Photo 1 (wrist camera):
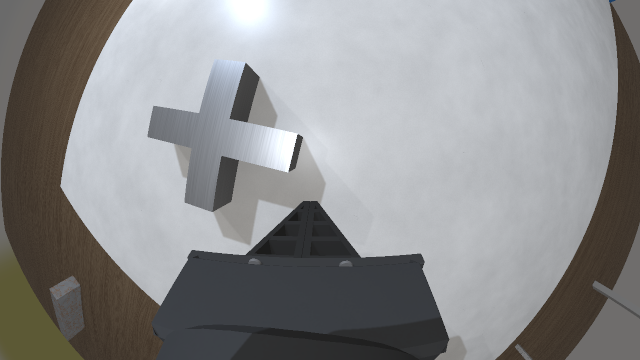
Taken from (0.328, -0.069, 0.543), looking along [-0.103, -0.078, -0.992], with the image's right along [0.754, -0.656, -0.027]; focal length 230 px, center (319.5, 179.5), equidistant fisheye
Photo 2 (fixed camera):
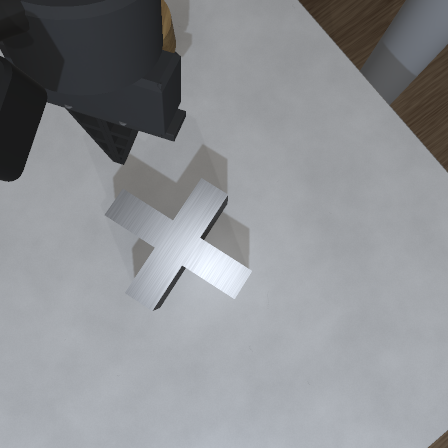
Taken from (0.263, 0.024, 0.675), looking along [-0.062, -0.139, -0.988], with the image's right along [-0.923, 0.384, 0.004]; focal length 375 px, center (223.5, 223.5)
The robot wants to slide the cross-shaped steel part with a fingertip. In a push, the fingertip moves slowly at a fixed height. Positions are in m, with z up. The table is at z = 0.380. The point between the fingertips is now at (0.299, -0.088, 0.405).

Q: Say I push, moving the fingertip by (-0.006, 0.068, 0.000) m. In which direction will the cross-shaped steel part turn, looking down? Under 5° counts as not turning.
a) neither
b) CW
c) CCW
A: c

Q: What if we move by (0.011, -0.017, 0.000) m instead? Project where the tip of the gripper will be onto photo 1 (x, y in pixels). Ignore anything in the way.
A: (341, 213)

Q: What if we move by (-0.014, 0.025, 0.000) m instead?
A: (267, 187)
